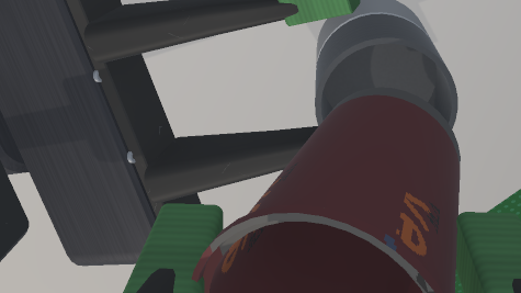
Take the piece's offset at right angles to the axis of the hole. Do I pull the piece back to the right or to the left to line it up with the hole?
right

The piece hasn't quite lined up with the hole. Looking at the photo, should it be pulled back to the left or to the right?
It should be pulled back to the right.

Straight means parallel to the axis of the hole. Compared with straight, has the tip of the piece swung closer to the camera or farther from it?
farther

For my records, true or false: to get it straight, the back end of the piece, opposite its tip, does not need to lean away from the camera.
False

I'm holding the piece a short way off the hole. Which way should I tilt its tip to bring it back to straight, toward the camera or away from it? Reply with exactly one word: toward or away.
toward

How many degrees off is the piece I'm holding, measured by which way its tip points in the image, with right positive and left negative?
16°
